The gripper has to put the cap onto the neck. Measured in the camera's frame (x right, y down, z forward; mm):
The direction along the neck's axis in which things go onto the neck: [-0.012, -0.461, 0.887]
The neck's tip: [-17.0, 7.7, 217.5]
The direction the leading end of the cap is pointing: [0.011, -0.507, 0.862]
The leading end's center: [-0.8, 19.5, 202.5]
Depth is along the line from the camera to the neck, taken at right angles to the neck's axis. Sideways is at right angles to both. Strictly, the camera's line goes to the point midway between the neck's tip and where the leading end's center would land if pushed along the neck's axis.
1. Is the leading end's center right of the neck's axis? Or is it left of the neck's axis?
Right

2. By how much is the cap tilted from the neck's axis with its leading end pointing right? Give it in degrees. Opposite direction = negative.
+1

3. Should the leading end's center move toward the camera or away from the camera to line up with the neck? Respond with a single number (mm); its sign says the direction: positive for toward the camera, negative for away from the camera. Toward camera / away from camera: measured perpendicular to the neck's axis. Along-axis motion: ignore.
+2.5
